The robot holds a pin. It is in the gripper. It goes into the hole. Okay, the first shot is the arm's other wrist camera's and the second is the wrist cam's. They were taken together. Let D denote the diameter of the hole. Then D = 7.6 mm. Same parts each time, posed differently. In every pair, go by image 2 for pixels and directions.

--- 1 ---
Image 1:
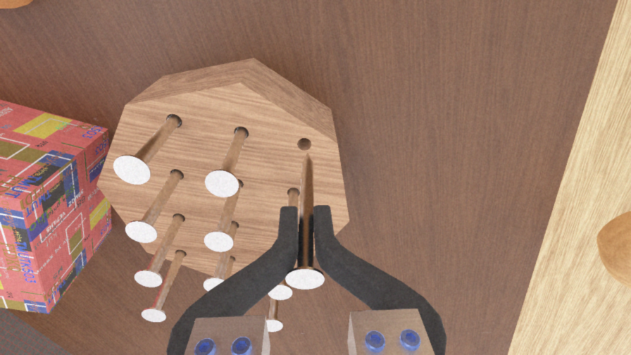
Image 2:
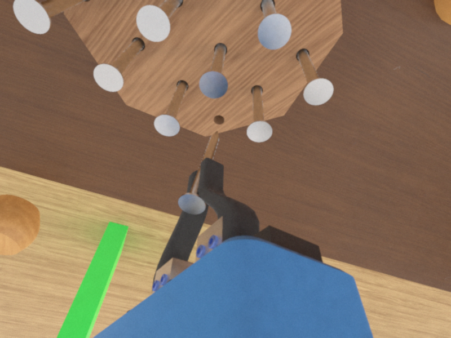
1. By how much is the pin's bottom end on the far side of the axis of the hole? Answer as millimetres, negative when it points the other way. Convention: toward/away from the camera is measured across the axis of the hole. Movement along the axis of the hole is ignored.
1.9

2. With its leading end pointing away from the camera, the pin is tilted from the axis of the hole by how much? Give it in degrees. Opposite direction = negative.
5
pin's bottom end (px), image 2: [217, 131]

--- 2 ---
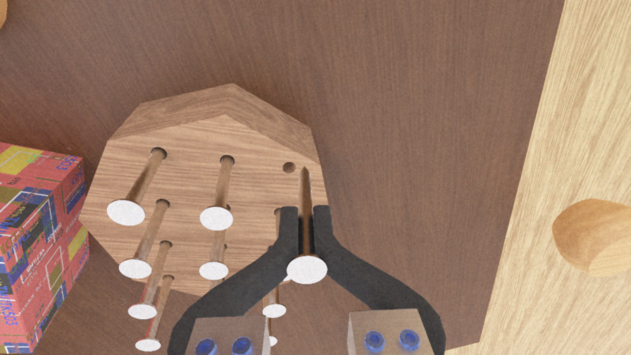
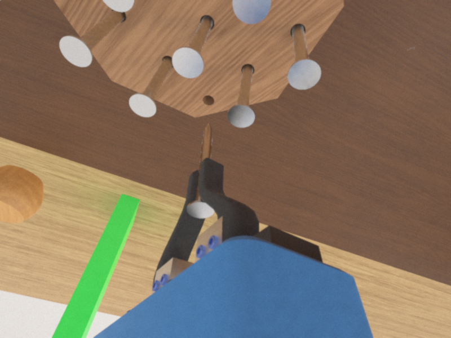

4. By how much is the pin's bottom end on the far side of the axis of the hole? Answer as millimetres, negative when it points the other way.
9.3

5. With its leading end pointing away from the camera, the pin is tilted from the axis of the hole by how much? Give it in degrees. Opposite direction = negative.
4
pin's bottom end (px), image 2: [208, 123]

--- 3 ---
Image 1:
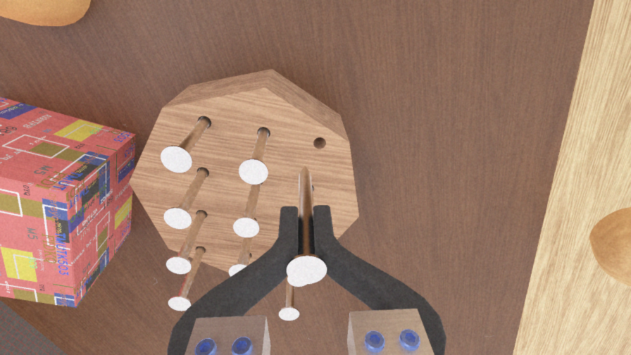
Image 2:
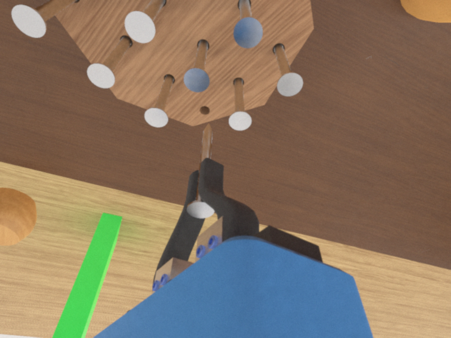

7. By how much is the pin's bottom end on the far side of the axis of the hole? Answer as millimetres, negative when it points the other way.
-8.3

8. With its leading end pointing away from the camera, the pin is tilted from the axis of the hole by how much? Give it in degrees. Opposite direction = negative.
0
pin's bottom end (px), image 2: [208, 123]

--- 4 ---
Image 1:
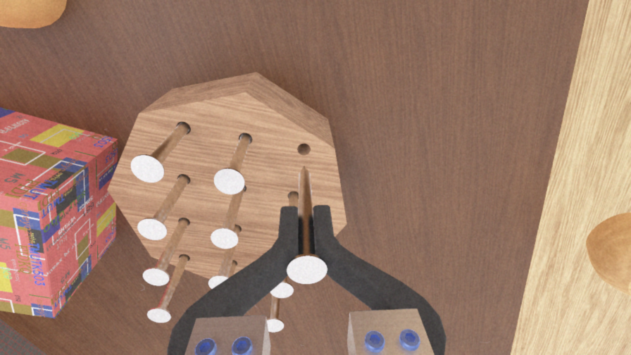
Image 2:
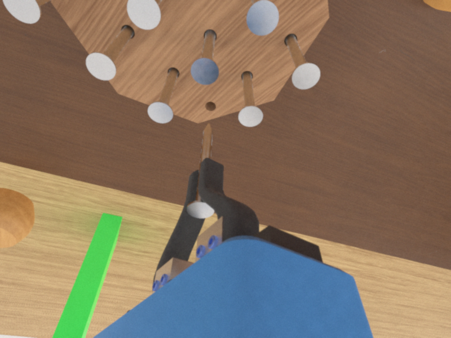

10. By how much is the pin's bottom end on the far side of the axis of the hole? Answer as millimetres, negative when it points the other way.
0.0

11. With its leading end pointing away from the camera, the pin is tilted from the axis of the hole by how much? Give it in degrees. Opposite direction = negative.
0
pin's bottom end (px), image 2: [208, 123]

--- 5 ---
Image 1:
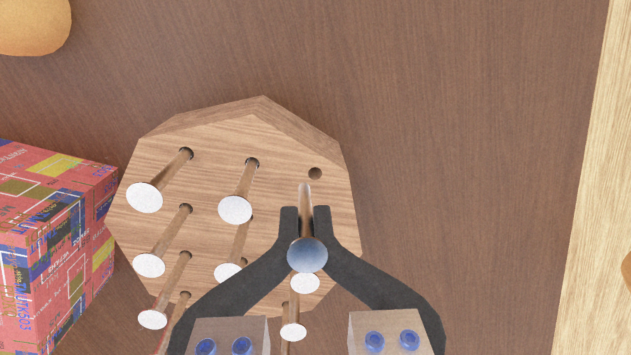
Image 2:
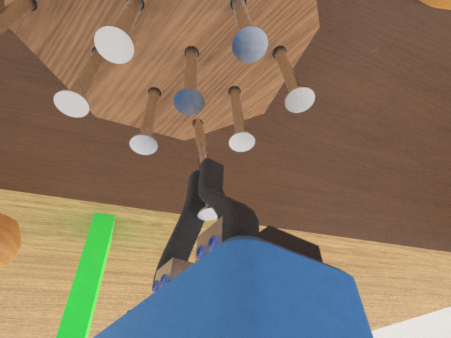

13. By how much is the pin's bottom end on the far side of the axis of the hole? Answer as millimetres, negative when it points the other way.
-7.0

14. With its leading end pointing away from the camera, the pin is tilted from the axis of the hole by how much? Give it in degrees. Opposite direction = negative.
-4
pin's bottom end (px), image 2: [197, 117]
